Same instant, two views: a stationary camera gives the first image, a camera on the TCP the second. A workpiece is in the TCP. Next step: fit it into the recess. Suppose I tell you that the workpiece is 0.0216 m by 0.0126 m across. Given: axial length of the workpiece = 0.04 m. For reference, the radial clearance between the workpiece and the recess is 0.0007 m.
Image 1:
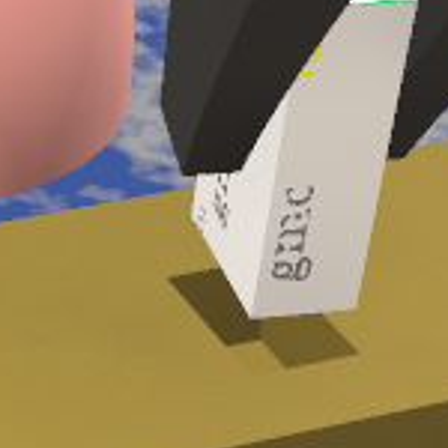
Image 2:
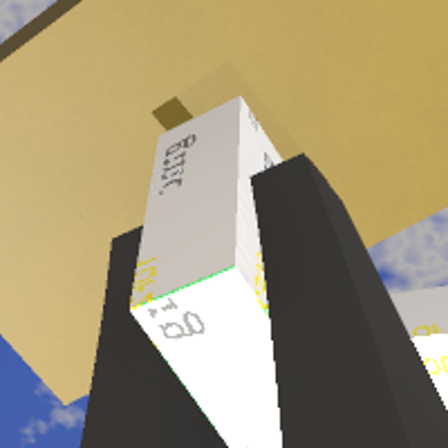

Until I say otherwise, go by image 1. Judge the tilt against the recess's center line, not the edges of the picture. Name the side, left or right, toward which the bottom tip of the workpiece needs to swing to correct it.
right
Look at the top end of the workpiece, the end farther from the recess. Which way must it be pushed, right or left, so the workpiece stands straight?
Left
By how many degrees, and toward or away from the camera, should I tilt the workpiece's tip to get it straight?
2.4 degrees, toward the camera.
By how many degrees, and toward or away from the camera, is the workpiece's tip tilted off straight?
2.4 degrees, away from the camera.
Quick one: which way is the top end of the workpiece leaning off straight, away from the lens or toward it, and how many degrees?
Toward the lens, 2.4°
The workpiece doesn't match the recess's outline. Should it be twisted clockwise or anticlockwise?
anticlockwise
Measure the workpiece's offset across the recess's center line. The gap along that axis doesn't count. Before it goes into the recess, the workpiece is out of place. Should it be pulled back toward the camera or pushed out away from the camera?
Pushed out
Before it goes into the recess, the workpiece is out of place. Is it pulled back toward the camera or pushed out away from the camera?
Pulled back
